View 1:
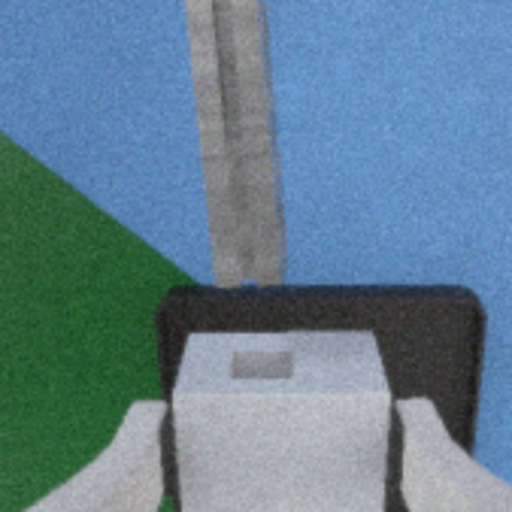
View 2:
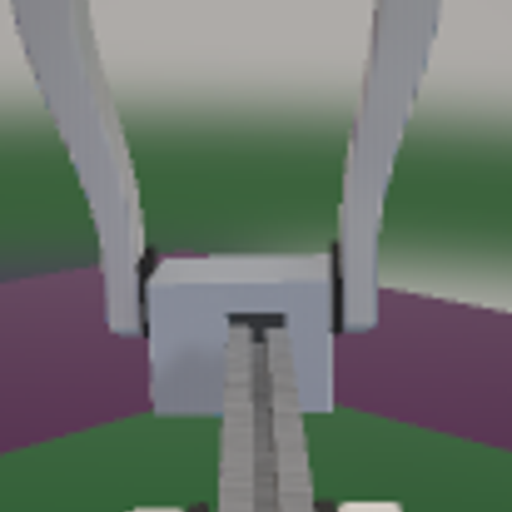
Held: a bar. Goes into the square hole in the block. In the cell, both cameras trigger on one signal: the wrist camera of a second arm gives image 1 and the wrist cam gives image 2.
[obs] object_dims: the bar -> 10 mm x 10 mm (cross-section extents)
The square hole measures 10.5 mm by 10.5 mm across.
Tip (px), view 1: x=253, y=274
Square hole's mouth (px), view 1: x=261, y=364
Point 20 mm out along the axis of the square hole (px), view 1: x=259, y=246
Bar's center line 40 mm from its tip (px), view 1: x=228, y=11
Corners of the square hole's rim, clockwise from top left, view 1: x=231, y=351, x=292, y=351, x=294, y=377, x=227, y=378
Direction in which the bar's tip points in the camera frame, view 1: [0.08, 0.91, 0.40]
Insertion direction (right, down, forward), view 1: [0.00, 0.93, 0.37]
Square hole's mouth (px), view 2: x=257, y=341
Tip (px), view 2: x=256, y=356
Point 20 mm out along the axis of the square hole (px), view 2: x=249, y=371
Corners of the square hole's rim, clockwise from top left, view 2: x=227, y=313, x=285, y=312, x=287, y=368, x=229, y=369
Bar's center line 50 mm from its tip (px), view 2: x=259, y=446
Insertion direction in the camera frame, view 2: [0.07, -0.31, 0.95]
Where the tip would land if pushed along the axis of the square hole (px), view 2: x=261, y=333
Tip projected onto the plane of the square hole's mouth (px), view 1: x=255, y=368
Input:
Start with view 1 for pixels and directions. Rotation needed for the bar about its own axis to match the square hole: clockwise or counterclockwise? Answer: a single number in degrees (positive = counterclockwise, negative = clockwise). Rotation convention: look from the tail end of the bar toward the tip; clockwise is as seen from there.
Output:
6
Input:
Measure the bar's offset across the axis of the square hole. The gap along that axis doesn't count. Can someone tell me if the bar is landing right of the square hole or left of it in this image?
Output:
It's landing left of it.
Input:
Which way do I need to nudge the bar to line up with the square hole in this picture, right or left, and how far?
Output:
Right, 0.9 mm
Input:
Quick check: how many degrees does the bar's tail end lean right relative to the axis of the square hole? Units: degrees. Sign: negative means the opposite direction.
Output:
-4
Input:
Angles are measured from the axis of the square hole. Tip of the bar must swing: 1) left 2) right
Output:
1
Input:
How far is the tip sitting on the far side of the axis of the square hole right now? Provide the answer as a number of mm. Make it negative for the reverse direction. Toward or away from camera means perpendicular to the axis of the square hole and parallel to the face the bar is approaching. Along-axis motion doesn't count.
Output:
-1.5
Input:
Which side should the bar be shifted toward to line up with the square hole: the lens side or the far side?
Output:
the far side
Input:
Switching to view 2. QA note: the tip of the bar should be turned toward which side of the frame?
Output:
Right
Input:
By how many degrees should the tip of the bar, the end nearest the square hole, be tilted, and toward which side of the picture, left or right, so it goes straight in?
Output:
4° to the right
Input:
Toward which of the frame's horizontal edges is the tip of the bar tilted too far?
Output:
Toward the bottom edge
